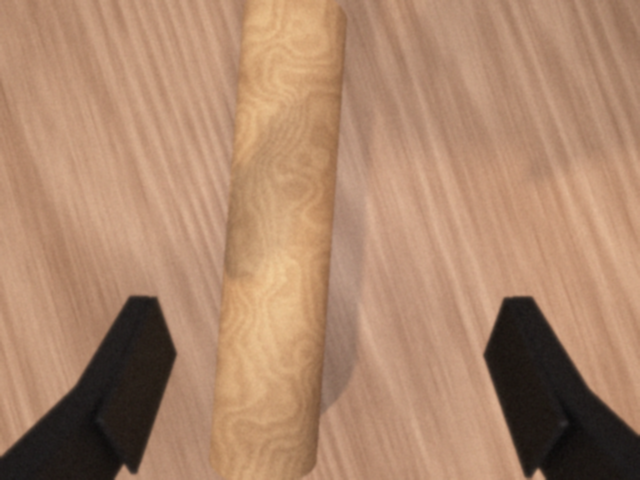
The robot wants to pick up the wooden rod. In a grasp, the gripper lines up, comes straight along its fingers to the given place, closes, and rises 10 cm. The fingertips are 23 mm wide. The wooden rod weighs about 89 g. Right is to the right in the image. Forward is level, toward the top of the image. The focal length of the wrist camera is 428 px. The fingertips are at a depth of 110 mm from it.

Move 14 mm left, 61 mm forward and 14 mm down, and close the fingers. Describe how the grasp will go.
It slips out of the fingers as they lift.

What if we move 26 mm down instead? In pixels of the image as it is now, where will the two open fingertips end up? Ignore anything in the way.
[198, 312] and [460, 312]

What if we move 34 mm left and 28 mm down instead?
[97, 311] and [353, 311]

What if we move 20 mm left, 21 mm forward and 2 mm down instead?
[99, 245] and [412, 245]

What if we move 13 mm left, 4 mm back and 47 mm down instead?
[181, 314] and [407, 315]

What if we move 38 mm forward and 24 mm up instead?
[127, 159] and [534, 156]

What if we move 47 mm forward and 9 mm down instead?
[182, 154] and [477, 153]
